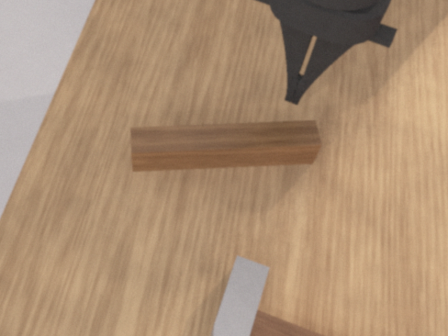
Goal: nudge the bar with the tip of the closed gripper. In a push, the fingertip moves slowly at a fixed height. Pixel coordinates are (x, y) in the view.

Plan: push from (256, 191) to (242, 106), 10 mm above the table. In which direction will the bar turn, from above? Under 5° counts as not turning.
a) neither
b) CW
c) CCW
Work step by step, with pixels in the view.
In the view, it goes mostly up.
The center of mass is at (223, 146).
The push's line passes right of the center of mass.
Pushing up, right of the center of mass, turns it counterclockwise.
Answer: c
